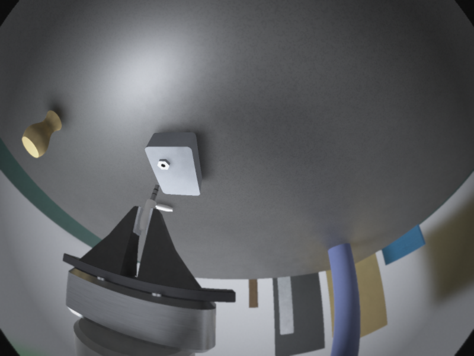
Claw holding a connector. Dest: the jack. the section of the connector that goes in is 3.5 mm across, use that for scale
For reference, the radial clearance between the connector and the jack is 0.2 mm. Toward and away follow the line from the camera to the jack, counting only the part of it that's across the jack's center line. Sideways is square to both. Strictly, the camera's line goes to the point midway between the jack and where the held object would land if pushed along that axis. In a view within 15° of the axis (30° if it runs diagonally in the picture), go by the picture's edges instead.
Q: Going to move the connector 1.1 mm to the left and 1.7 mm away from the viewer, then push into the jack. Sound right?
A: Not yet. That move goes the wrong way. Tilt the connector's rear end 2 deg to the right, pivoting on its tip. Shift the connector 1.1 mm to the left and 1.7 mm toward the viewer. Then push it straight in.
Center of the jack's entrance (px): (163,165)
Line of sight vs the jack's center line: 51 deg
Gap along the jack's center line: 16.8 mm
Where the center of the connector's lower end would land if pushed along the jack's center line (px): (164,167)
